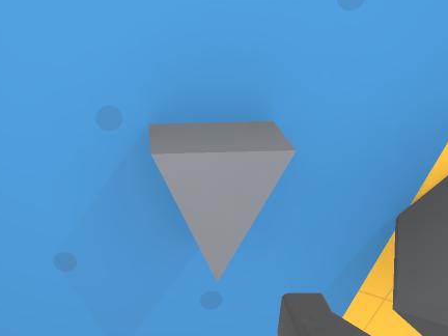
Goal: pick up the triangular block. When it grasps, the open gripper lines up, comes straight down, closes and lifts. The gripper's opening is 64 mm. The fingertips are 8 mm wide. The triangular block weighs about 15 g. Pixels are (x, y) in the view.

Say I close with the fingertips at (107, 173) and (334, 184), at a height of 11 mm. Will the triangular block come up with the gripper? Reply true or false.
true
